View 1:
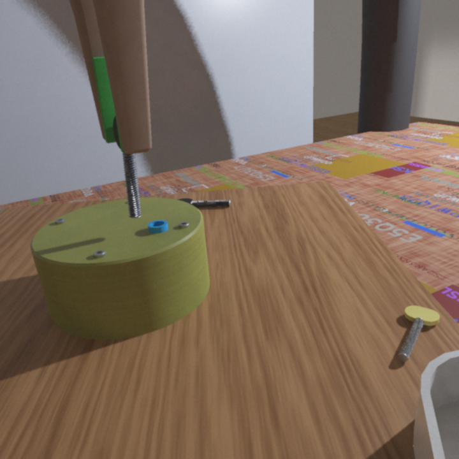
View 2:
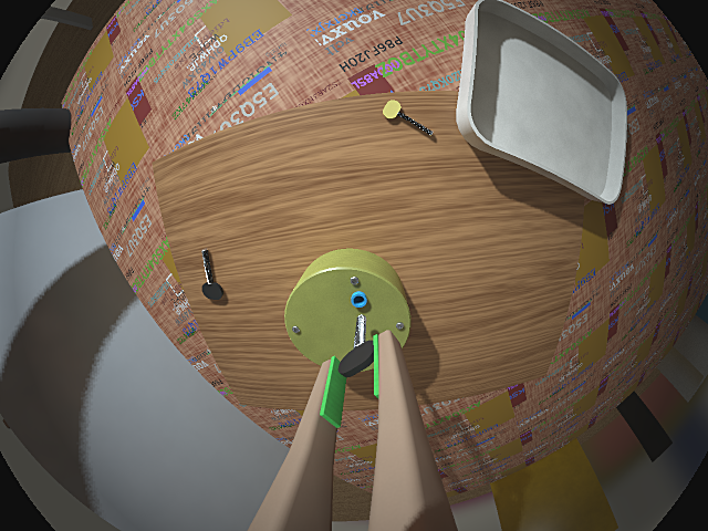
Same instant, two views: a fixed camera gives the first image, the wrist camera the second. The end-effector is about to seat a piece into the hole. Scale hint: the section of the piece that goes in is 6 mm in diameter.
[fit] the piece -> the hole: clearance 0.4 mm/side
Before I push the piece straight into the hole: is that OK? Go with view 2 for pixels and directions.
No. Tilt the piece's back end 4° away from the viewer, pivoting on its tip. Move the piece 2.4 mm to the left and 9.7 mm toward the viewer. Then slide it straight in.
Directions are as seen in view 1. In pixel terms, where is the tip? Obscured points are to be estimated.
x=135, y=216
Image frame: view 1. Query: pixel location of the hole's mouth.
x=157, y=223
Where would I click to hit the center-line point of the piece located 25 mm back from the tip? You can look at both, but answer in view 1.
x=129, y=165
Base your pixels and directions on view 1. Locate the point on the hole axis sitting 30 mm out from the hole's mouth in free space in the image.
x=148, y=163
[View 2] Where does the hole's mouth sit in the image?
x=358, y=300
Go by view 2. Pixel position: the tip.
x=361, y=318
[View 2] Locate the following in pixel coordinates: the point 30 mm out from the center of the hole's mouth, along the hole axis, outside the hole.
x=356, y=329
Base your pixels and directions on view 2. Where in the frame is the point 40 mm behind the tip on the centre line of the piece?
x=358, y=359
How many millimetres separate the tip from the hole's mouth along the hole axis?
5.0 mm
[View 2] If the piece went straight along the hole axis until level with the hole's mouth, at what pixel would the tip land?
x=361, y=314
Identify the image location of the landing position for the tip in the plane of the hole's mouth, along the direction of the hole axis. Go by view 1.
x=136, y=226
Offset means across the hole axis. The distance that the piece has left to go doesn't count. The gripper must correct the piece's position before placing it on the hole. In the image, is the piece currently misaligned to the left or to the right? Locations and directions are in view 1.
To the left
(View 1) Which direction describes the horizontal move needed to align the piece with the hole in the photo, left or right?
Right
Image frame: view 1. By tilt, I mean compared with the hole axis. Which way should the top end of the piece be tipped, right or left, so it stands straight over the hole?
It should be tipped left.
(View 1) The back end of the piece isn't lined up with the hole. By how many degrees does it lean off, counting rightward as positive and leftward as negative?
+4°
